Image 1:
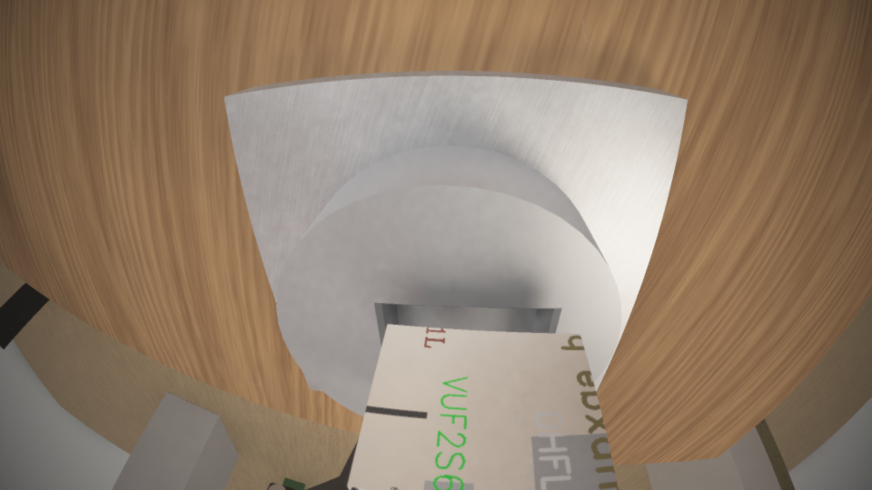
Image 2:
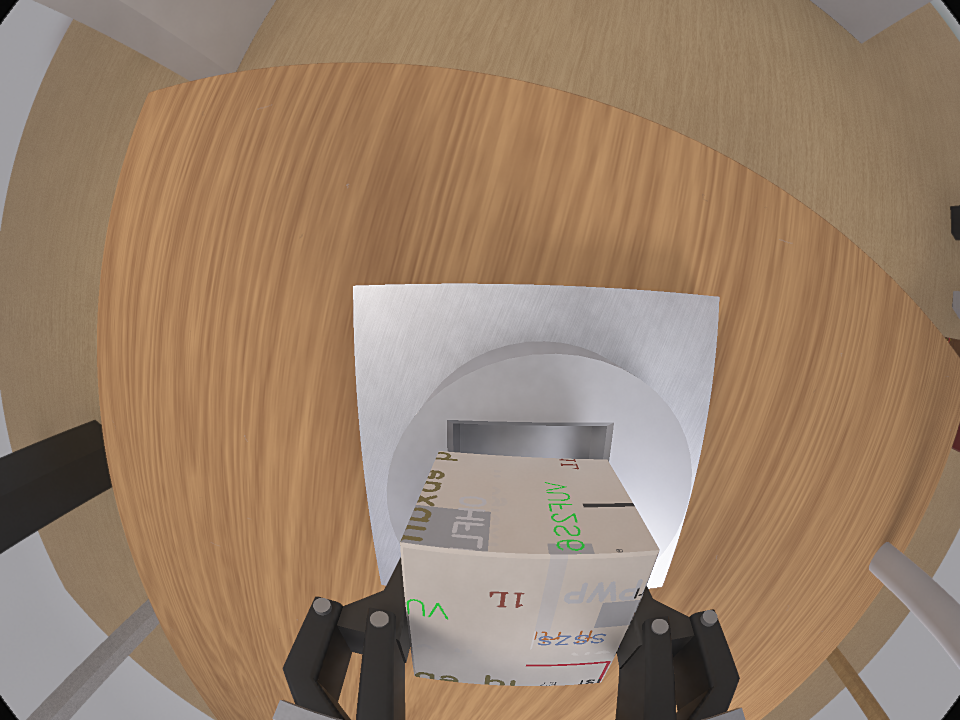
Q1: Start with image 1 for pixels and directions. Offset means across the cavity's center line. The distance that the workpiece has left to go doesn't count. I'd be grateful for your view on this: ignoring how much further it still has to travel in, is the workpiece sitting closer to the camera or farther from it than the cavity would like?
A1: closer
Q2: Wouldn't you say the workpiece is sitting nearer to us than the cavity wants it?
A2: Yes
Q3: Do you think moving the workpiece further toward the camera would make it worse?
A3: Yes
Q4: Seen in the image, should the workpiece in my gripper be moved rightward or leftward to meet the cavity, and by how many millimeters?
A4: Leftward, 4 mm
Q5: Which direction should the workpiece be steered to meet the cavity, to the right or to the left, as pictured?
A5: It should be steered to the left.
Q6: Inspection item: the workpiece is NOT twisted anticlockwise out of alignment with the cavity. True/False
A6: True
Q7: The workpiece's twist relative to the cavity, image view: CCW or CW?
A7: CW
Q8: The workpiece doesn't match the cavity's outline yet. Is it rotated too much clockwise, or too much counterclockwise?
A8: It's rotated too much clockwise.
